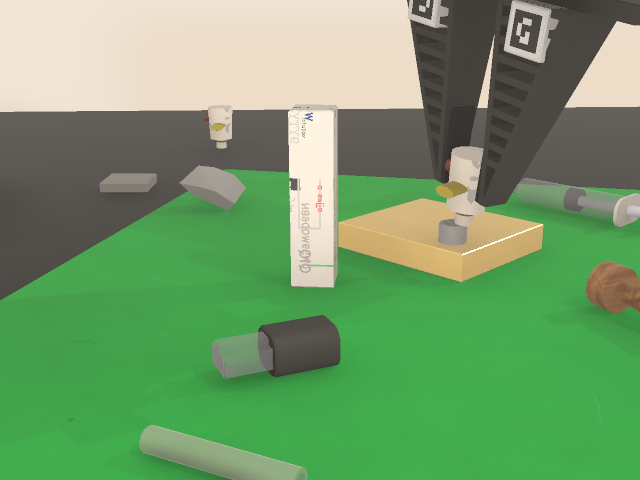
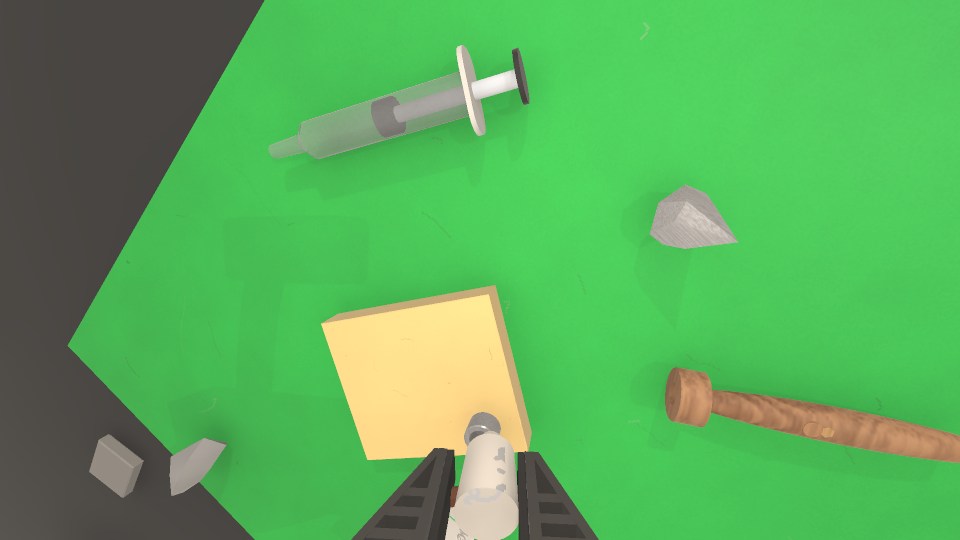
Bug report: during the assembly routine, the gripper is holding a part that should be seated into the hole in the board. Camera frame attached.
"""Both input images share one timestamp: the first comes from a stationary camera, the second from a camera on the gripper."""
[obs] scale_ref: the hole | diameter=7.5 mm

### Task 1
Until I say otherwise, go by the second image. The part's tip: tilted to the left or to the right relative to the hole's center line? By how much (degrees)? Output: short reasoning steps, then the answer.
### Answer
Tip at (491, 439)
20 mm back along its center line: (488, 487)
If it were straight, that would be at (476, 486)
The difference has a component of 11.5 px to the right
At about 3.63 px/mm, that's 11.5 / 3.63 = 3.2 mm
Its tail end leans asin(3.2 / 20) = 9° that way, so its tip points to the left
=> 9° left
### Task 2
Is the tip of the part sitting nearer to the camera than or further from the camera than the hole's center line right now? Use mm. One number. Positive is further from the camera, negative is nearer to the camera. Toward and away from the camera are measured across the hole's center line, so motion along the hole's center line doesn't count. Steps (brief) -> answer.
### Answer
The second image: tip at (491, 439), hole at (479, 440)
The first image: tip at (462, 222), hole at (453, 222)
Let g be the gap along the axis, d the offset away from the second image's camera, and s the offset to the right in the second image
s ≈ 3.4 mm
In the second image it looks -1.6 mm out along the axis: 0.64 g + 0.76 d - 0.01 s = -1.6
In the first image it looks 0.1 mm out along the axis: 0.96 g - 0.11 d - 0.25 s = 0.1
Solving: g = 0.7 mm, d = -2.6 mm
=> -2.6
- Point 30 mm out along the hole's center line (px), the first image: (456, 148)
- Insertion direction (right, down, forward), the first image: [0.01, 0.96, 0.29]
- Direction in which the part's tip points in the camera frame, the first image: [-0.08, 0.90, 0.43]
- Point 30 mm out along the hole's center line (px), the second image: (452, 515)
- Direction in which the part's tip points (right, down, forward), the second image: [0.07, -0.25, 0.97]
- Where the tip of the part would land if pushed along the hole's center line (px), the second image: (491, 438)
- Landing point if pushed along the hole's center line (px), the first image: (462, 224)
